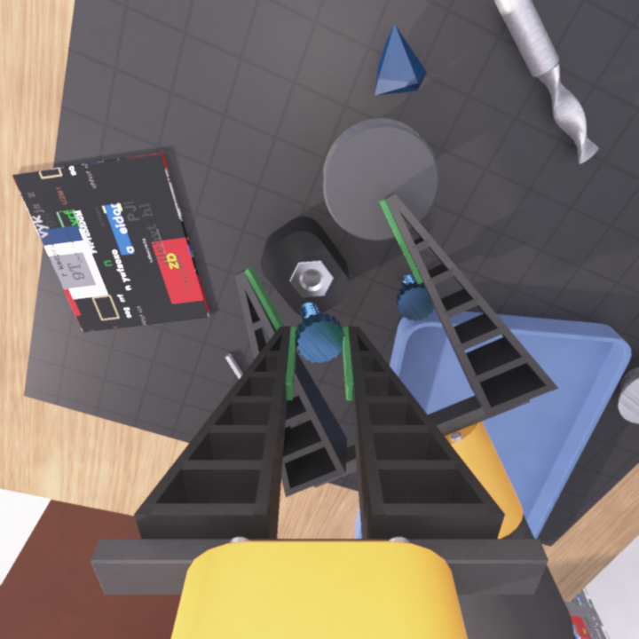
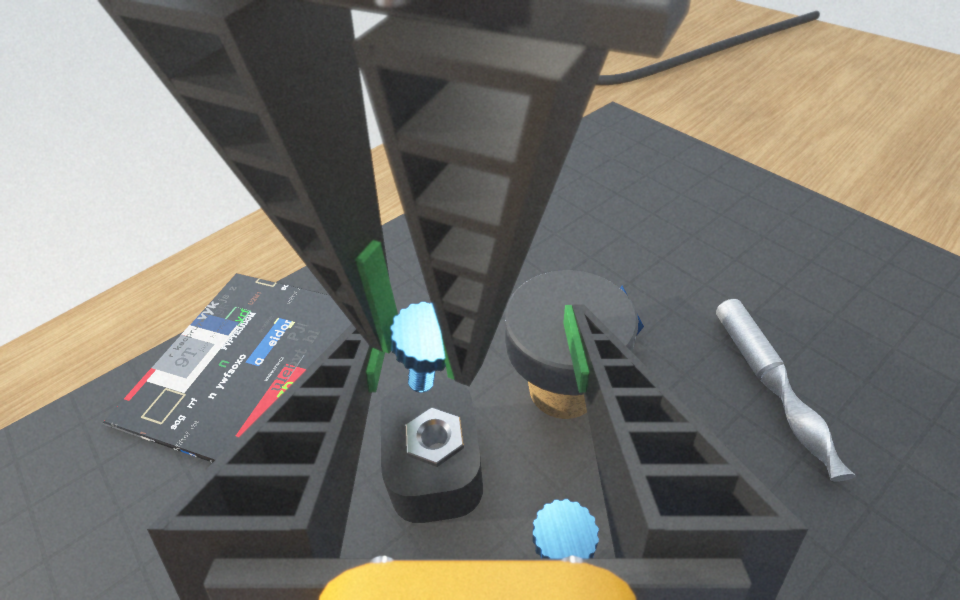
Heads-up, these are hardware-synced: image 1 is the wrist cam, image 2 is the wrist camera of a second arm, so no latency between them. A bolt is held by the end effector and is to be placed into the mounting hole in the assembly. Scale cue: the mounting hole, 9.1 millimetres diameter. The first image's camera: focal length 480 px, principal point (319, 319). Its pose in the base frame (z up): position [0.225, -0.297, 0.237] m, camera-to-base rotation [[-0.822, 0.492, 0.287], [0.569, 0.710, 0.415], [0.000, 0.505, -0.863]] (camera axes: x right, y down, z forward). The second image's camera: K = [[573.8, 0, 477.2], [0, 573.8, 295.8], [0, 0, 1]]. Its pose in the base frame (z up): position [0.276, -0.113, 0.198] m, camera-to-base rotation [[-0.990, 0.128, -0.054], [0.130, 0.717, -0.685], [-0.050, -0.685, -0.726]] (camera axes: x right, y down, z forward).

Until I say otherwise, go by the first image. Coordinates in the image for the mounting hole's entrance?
(311, 279)
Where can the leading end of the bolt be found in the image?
(308, 310)
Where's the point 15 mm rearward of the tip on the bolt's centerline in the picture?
(315, 327)
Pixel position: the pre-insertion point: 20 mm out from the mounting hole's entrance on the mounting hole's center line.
(311, 299)
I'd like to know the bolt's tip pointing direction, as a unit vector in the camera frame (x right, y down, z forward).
[-0.21, -0.48, 0.85]
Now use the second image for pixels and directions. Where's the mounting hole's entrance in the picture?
(433, 433)
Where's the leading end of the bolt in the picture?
(420, 381)
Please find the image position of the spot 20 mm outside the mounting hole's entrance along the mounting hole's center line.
(427, 401)
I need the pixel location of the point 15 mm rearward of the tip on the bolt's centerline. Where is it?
(424, 354)
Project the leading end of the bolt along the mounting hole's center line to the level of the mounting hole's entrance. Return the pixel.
(431, 432)
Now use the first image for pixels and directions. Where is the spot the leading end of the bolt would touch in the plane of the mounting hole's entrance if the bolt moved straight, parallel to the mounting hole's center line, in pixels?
(309, 280)
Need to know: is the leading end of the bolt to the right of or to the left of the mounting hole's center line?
left
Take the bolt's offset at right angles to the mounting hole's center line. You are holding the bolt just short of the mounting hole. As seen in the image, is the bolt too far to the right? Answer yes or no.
No
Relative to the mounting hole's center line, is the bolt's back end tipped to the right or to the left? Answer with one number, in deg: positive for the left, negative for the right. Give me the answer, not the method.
-12
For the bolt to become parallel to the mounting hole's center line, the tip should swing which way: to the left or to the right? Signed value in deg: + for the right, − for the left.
12
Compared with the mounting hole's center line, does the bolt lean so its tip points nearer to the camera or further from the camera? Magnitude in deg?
2° further
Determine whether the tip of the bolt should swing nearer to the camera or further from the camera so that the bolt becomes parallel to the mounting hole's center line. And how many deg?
2° nearer
